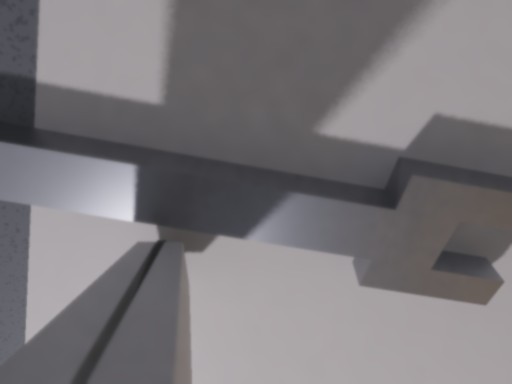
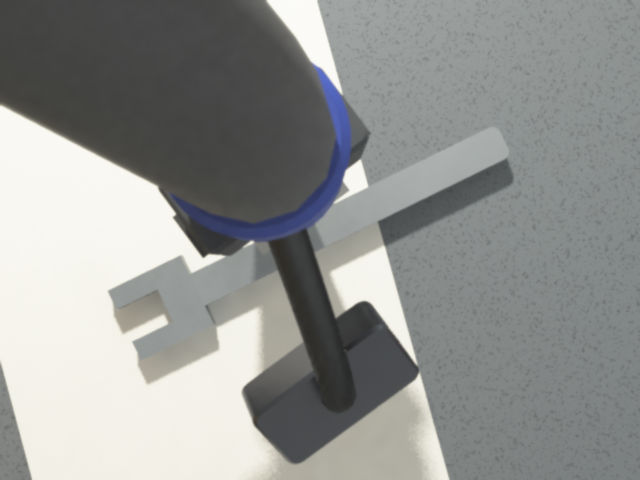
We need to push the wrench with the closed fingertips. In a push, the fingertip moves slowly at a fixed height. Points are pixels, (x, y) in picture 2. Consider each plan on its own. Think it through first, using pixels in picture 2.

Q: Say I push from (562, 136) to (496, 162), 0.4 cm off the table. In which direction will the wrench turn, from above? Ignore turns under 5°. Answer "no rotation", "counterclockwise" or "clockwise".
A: Center of mass: (297, 241)
The line of the push goes through the center of mass.
That leaves almost no lever to turn it.
Answer: no rotation

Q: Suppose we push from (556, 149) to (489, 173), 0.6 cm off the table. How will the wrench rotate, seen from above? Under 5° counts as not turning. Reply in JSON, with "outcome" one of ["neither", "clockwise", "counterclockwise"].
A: Center of mass: (297, 241)
The line of the push goes through the center of mass.
That leaves almost no lever to turn it.
Answer: {"outcome": "neither"}

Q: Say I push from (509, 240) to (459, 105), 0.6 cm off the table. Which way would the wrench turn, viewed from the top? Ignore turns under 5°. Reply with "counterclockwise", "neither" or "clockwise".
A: Center of mass: (297, 241)
Looking along the push, its line passes 10.2 cm right of the center of mass.
Pushing on the right turns it counterclockwise.
Answer: counterclockwise

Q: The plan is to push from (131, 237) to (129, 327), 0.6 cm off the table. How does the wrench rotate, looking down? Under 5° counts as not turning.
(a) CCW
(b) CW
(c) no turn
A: Center of mass: (297, 241)
Looking along the push, its line passes 8.4 cm right of the center of mass.
Pushing on the right turns it counterclockwise.
Answer: a

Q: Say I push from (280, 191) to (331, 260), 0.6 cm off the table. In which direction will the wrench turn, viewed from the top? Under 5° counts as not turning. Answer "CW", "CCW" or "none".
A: Center of mass: (297, 241)
Looking along the push, its line passes 0.8 cm left of the center of mass.
Pushing on the left turns it clockwise.
Answer: CW

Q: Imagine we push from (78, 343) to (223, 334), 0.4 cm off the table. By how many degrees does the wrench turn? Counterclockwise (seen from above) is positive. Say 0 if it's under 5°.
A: Center of mass: (297, 241)
Looking along the push, its line passes 4.5 cm right of the center of mass.
Pushing on the right turns it counterclockwise.
Answer: 14

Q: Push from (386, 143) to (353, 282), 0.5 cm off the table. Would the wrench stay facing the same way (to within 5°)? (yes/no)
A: Center of mass: (297, 241)
Looking along the push, its line passes 3.3 cm left of the center of mass.
Pushing on the left turns it clockwise.
Answer: no

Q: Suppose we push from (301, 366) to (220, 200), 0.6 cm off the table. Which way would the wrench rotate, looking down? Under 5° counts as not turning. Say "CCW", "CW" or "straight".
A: Center of mass: (297, 241)
Looking along the push, its line passes 2.6 cm left of the center of mass.
Pushing on the left turns it clockwise.
Answer: CW
